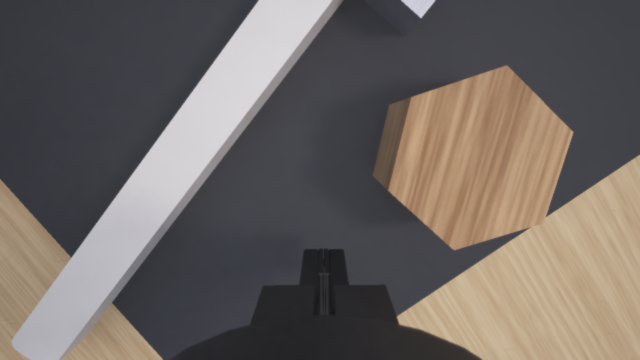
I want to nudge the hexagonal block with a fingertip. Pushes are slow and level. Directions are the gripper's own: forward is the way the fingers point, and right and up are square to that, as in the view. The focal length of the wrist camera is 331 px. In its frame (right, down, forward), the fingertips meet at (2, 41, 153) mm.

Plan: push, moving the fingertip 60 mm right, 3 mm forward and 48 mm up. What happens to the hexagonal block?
It slides along with almost no turn.

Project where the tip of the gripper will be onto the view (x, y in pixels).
(460, 162)
